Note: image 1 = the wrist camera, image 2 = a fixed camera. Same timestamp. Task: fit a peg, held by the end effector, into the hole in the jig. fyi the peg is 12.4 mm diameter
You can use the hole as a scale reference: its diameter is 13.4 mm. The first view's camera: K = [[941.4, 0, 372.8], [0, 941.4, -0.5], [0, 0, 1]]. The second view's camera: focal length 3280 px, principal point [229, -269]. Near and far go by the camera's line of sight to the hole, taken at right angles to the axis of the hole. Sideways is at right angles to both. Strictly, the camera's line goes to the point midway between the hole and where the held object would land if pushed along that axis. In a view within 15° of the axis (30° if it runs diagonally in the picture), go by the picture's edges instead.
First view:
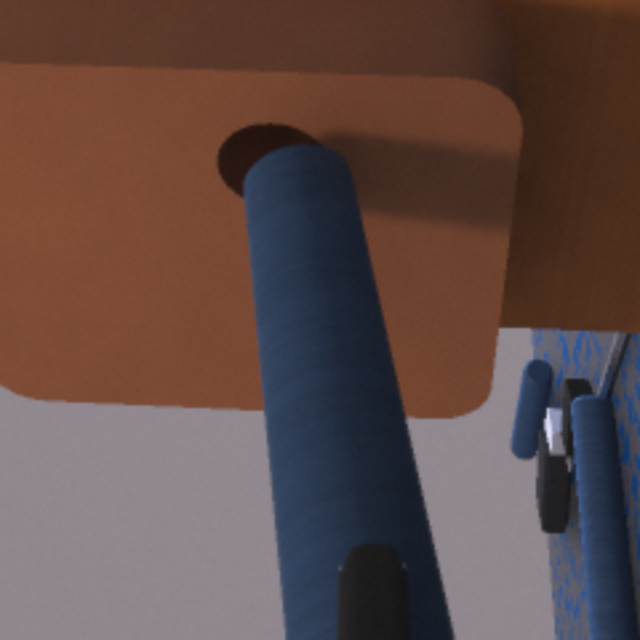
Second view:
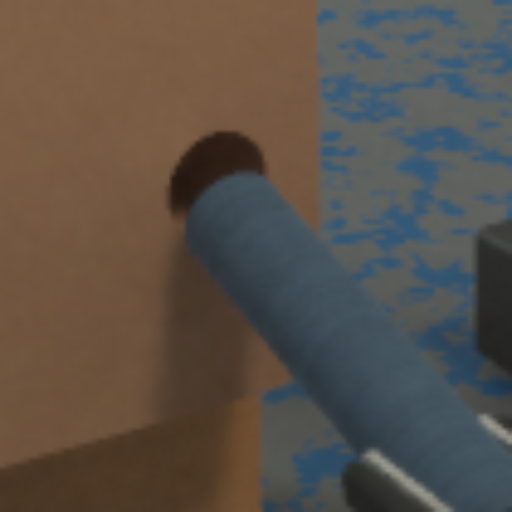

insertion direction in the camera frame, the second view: [-0.51, -0.21, 0.83]
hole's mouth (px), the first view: [274, 167]
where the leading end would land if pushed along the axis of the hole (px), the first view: [298, 166]
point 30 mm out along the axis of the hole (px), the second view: [357, 276]
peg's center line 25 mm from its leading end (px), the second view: [331, 335]
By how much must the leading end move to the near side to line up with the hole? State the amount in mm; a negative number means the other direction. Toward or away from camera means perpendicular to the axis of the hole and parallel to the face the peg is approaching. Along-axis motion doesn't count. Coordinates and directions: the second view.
2.0
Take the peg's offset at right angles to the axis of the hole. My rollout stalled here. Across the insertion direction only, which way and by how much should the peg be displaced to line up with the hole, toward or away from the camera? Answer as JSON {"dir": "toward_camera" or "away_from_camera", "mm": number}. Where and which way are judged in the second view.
{"dir": "toward_camera", "mm": 2.0}
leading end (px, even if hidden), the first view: [296, 175]
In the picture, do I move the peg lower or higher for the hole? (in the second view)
Move it higher in the picture.
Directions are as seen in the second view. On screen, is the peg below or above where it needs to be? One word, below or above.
below
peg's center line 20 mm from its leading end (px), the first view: [320, 325]
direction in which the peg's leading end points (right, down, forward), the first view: [-0.18, -0.58, 0.79]
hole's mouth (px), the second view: [217, 185]
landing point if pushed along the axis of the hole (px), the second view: [219, 207]
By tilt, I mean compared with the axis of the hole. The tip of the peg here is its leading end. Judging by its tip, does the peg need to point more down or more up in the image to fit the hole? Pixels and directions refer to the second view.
down
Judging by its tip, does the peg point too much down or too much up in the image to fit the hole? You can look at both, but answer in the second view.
up
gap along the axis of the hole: 1.5 mm
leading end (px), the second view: [226, 211]
